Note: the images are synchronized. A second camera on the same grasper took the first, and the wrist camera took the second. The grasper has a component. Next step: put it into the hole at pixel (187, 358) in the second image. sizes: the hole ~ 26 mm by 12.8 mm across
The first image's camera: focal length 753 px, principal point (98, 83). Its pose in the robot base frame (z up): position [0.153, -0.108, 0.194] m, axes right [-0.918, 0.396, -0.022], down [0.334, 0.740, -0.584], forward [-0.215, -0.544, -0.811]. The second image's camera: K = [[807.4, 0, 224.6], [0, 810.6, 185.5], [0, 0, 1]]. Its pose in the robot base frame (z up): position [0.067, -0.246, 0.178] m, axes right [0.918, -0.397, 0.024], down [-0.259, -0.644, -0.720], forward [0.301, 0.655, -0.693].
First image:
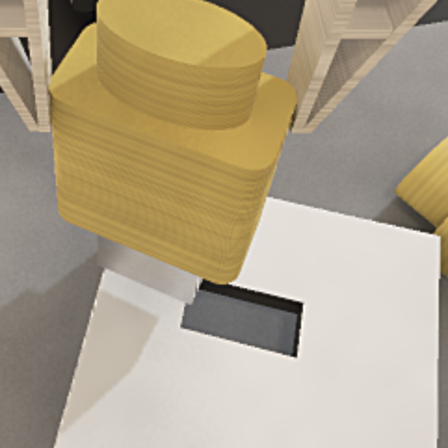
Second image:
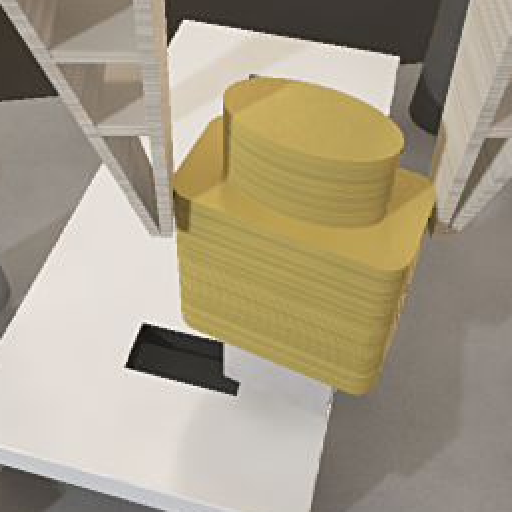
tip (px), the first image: (151, 268)
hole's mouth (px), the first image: (242, 315)
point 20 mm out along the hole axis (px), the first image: (255, 282)
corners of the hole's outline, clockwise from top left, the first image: (191, 274), (303, 302), (297, 358), (180, 327)
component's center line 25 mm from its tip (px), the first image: (158, 209)
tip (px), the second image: (281, 378)
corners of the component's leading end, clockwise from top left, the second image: (244, 342), (337, 380), (322, 417), (226, 376)
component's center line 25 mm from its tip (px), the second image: (289, 315)
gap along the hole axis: 6.0 mm
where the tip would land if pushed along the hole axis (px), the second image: (279, 393)
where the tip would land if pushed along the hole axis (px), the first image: (150, 278)
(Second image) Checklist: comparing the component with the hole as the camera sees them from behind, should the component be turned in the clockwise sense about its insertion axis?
No
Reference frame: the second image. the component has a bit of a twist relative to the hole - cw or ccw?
cw
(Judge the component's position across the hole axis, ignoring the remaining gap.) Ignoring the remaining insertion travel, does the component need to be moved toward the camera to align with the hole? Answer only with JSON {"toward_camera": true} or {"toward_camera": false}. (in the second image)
{"toward_camera": false}
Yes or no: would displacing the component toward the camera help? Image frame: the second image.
No
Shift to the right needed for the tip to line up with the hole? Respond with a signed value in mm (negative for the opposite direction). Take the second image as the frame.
-20.8
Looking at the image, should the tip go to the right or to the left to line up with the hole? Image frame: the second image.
left
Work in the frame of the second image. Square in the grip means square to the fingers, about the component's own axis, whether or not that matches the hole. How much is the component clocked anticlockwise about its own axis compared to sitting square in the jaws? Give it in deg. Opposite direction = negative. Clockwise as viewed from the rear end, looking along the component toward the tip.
-25
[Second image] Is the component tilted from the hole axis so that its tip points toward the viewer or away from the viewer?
away
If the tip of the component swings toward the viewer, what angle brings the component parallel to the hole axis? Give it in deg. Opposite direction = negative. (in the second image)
5
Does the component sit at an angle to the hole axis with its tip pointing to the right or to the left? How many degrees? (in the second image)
1° right
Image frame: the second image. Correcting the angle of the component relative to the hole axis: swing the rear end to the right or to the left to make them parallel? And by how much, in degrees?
1° right
